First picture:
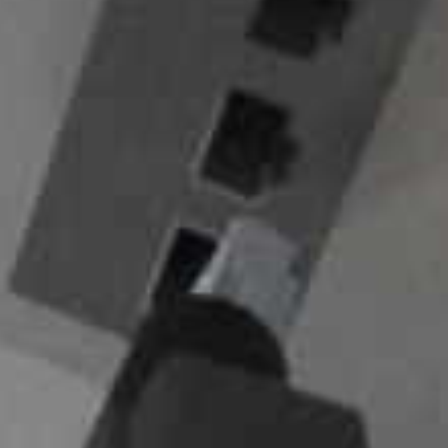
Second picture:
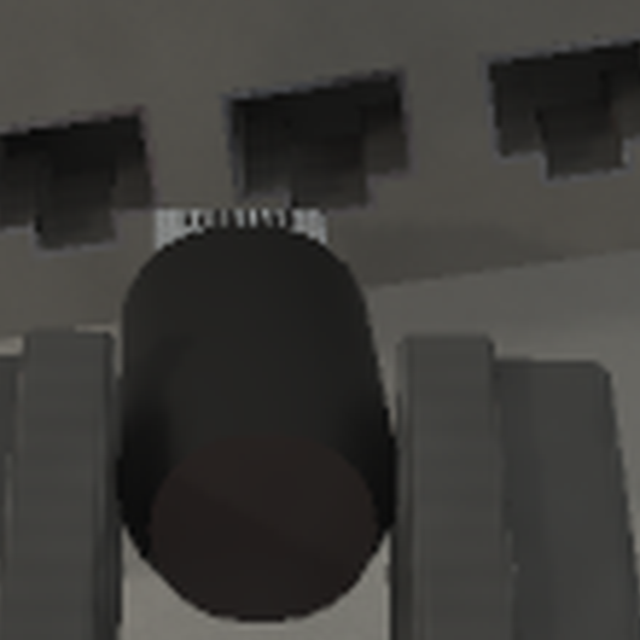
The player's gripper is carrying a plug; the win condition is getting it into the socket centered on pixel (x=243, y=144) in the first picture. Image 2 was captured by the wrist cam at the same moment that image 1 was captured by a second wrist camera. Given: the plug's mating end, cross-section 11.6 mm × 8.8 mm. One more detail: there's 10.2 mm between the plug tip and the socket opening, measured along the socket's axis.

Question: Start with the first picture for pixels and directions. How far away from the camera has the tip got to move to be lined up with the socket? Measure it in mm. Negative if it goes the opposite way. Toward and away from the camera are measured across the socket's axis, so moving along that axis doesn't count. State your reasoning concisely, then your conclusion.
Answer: The first picture: tip at (243, 268), socket at (243, 144)
The second picture: tip at (237, 254), socket at (320, 135)
Let g be the gap along the axis, d the offset away from the first picture's camera, and s the offset to the right in the first picture
s ≈ 3.4 mm
In the first picture it looks 11.5 mm out along the axis: 0.57 g + 0.82 d - 0.02 s = 11.5
In the second picture it looks -6.3 mm across the axis (right is positive): -0.98 d + 0.17 s = -6.3
Solving: g = 10.2 mm, d = 7.0 mm
Final answer: -7.0
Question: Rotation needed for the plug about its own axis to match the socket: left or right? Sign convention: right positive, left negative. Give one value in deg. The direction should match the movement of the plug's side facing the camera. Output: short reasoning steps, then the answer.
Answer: Across its tip, its midline runs from (207, 245) to (279, 291)
Matched to the socket, that would run from (204, 250) to (282, 286)
So it's rolled about 9° right
Final answer: -9
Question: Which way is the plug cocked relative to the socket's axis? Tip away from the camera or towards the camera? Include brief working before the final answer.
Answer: Tip at (243, 268)
10 mm back along its center line: (220, 331)
If it were straight, that would be at (225, 338)
The difference has a component of 4.3 px towards the camera
At about 8.57 px/mm, that's 4.3 / 8.57 = 0.5 mm
Its tail end leans asin(0.5 / 10) = 3° that way, so its tip points away from the camera
Final answer: away
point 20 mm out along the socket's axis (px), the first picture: (207, 266)
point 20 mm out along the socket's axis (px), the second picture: (327, 241)
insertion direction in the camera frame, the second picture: [-0.01, -0.42, 0.91]
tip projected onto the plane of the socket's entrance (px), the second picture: (237, 200)
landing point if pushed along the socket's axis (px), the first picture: (258, 206)
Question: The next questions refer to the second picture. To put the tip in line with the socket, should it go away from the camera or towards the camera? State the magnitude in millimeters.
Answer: towards, 4.9 mm
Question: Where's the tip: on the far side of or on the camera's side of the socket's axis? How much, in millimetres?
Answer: far side, 4.9 mm
